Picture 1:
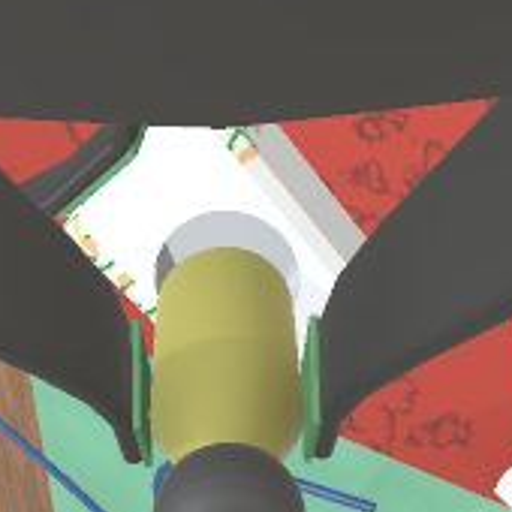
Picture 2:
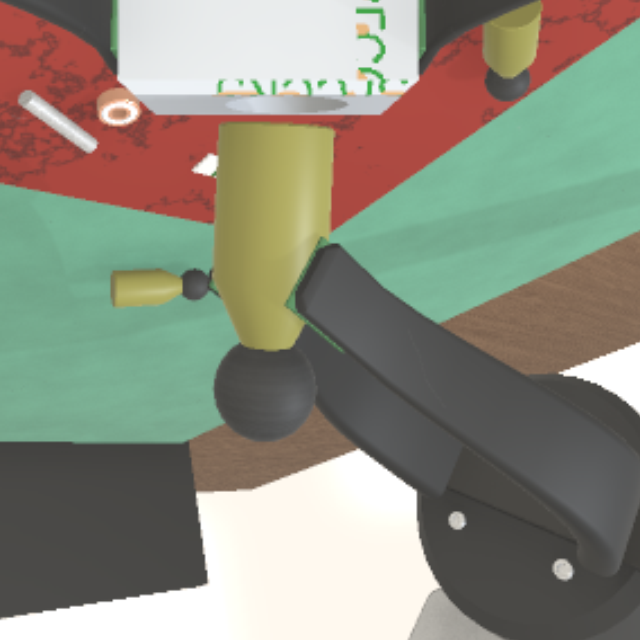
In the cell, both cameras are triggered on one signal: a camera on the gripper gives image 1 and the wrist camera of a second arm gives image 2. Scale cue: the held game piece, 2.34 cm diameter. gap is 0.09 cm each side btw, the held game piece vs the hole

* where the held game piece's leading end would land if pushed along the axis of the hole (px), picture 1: [226, 296]
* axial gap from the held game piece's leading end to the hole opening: 0.0045 m
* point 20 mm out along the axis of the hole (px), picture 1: [219, 346]
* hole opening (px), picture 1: [226, 281]
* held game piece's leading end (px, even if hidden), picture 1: [224, 310]

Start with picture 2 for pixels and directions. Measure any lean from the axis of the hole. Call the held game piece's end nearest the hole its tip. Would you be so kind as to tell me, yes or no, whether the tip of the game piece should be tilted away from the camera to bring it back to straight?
Yes

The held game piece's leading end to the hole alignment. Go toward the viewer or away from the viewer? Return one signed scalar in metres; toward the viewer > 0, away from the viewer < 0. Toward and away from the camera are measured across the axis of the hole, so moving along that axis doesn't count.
-0.0019

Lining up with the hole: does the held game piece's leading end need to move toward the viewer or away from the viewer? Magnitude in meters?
0.0019 m away

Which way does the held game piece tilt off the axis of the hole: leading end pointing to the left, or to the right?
right
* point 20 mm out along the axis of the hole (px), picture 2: [286, 203]
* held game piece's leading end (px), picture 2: [276, 126]
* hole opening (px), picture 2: [286, 105]
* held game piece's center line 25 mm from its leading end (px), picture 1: [226, 396]

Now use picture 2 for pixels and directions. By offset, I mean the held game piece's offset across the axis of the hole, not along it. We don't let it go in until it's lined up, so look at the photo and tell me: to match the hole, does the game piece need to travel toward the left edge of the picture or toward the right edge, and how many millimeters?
Toward the right edge, 2.0 mm

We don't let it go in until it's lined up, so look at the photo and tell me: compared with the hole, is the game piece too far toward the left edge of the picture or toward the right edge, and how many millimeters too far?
Toward the left edge, 2.0 mm
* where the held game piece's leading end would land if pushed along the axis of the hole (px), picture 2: [276, 103]

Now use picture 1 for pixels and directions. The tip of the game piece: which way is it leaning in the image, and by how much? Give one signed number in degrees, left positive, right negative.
4°

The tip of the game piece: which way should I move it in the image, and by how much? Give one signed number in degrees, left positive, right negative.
-4°

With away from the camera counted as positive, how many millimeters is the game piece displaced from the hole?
2.8 mm

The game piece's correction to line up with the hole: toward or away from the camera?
Toward
